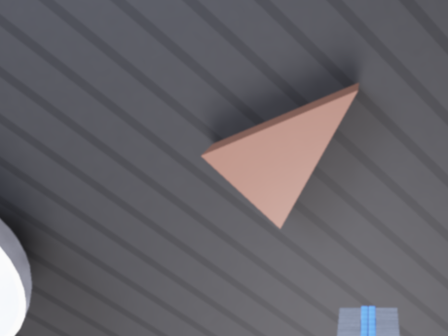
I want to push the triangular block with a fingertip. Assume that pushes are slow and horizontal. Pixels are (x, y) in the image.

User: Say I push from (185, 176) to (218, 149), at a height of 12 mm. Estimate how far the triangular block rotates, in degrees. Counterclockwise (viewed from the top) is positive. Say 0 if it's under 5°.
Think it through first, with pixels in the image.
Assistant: In the image, it goes mostly right.
The center of mass is at (281, 155).
The push's line passes above the center of mass.
Pushing right, above the center of mass, turns it clockwise.
Answer: -19
